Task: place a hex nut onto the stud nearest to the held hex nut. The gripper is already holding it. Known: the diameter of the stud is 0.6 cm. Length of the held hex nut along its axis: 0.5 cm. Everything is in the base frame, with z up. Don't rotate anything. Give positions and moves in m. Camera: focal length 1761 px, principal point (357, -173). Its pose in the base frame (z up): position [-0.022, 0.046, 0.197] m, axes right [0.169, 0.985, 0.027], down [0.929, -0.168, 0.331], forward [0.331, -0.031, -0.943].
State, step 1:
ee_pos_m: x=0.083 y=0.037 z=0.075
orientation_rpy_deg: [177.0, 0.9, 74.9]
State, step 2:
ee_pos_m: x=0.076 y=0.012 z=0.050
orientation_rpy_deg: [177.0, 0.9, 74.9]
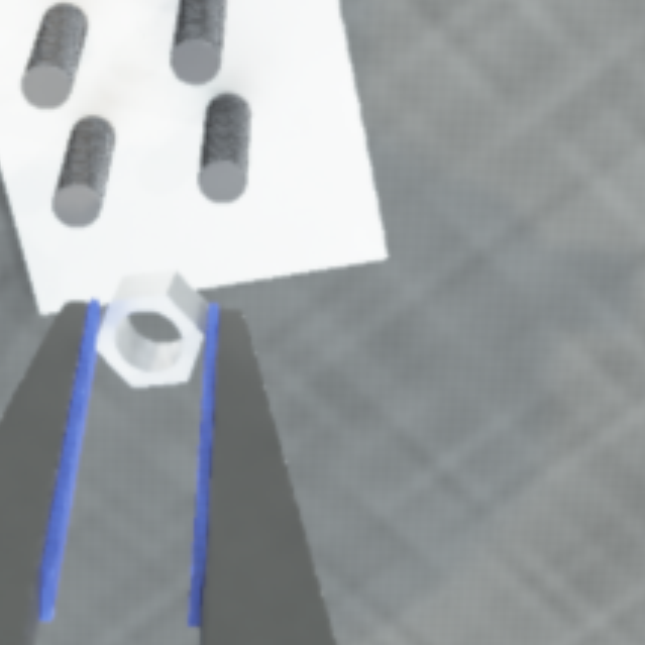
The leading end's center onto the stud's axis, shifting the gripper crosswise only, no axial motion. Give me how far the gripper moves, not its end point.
x=0.001 y=0.005 z=0.000
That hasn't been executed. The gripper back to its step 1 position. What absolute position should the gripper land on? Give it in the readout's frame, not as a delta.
x=0.083 y=0.037 z=0.075
